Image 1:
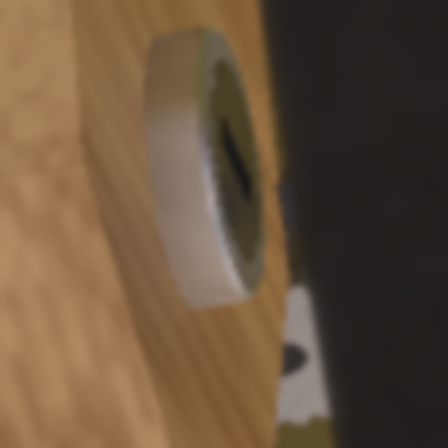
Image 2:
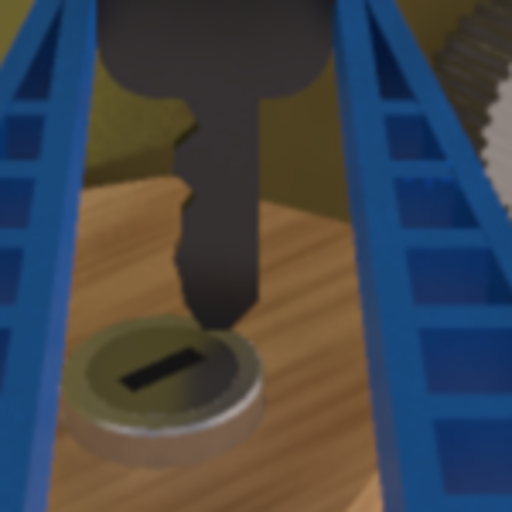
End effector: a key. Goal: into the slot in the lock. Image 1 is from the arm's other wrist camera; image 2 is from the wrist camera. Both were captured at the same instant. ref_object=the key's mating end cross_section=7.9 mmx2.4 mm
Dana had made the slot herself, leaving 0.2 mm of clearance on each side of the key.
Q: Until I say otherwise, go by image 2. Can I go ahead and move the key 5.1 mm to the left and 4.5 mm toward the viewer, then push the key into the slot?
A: No. Swing the key's back end 2° to the left and 4° toward the viewer, pivoting on its leading end. Twist it 37° anticlockwise, as seen from its back end. Then make that move, and slide it straight in.
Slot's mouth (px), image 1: (235, 160)
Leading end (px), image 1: (279, 197)
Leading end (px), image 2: (215, 324)
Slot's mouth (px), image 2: (162, 369)
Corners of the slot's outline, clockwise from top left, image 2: (115, 379), (190, 345), (207, 359), (133, 393)
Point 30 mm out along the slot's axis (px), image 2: (145, 73)
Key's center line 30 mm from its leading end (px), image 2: (214, 22)
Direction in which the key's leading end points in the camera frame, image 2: [0.00, 0.95, 0.32]
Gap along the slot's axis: 1.5 mm
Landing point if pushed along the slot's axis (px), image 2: (216, 338)
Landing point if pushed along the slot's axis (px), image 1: (258, 201)
